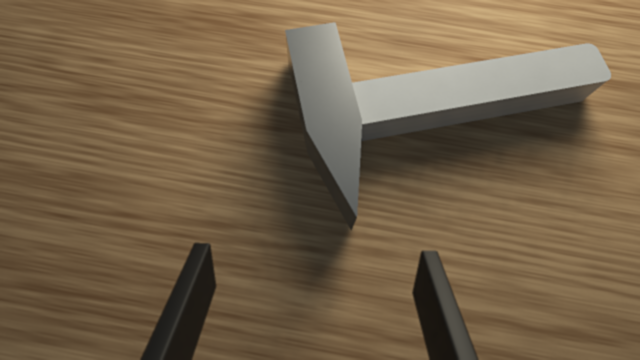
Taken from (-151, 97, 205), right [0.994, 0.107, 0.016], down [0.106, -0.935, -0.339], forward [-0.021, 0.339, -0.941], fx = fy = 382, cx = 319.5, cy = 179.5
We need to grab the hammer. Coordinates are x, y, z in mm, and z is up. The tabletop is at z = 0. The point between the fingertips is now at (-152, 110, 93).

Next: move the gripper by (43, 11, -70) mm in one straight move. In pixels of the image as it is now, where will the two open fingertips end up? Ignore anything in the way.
(347, 271) and (471, 275)

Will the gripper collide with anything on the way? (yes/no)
no

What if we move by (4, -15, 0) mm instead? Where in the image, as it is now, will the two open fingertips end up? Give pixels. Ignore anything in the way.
(217, 321) and (429, 328)

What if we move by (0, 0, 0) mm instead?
(214, 266) and (415, 272)
